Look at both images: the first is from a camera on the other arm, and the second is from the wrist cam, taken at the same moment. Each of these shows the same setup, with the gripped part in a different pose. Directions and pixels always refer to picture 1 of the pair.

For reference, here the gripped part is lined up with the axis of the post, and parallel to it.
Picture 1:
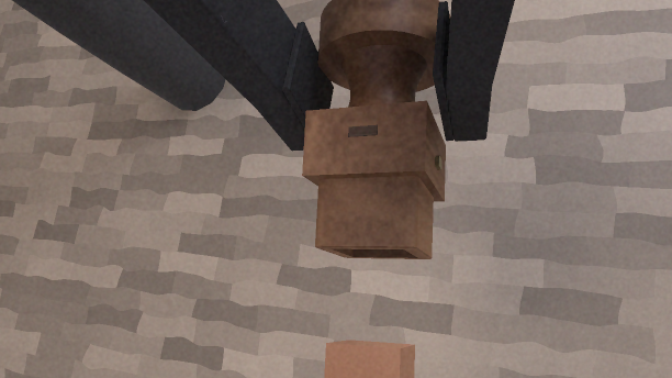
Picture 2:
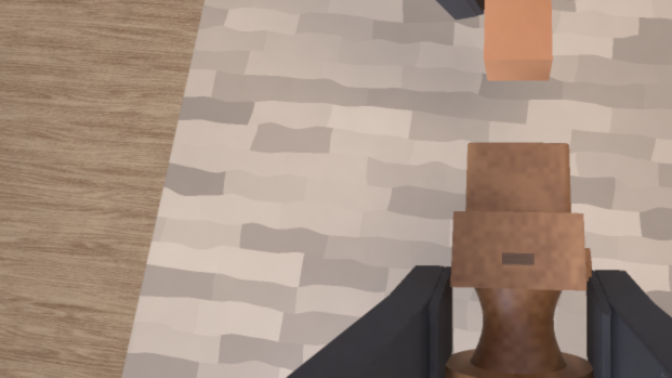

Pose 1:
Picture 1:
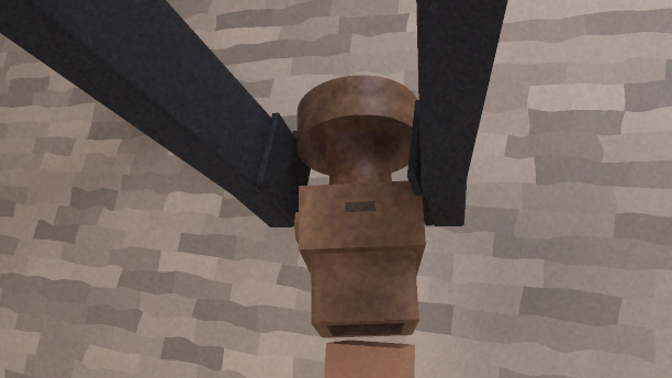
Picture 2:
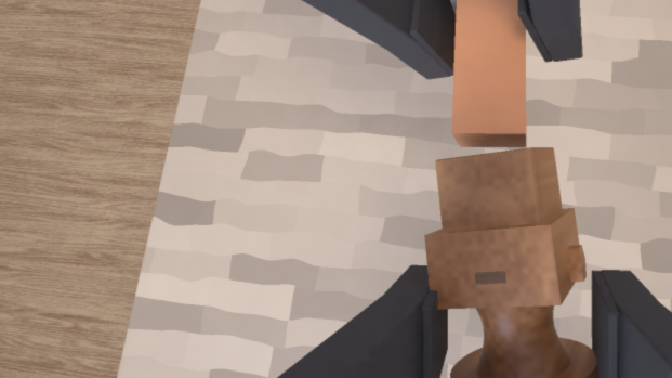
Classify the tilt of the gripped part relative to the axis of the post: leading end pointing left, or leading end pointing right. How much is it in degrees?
Right, 5°
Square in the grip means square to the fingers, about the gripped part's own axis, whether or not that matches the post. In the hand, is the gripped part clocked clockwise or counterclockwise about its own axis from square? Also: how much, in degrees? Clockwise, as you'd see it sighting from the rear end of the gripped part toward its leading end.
Counterclockwise, 15°
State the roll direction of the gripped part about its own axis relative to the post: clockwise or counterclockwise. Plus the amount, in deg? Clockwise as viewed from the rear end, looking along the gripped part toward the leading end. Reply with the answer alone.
Counterclockwise, 15°
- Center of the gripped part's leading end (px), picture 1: (365, 330)
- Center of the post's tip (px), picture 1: (372, 343)
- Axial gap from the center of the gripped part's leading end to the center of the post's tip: 3 mm
